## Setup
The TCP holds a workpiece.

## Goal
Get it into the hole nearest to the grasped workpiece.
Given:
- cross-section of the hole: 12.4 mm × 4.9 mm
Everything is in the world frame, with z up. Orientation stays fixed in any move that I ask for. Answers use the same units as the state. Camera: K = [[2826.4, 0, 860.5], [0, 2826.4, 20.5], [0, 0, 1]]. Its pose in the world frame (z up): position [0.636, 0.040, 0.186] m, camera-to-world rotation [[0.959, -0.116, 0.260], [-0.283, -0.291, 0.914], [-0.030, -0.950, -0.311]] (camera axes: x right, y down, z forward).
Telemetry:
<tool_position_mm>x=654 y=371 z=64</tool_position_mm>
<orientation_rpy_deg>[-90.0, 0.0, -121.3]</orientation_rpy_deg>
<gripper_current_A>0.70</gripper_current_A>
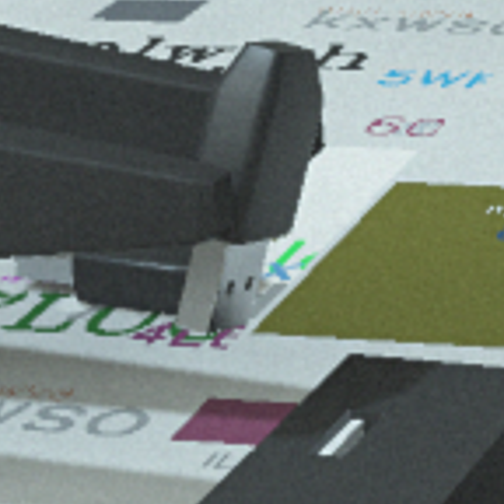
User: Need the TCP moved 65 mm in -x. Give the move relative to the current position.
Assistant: x=-65 y=0 z=0
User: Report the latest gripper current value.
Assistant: 0.70 A
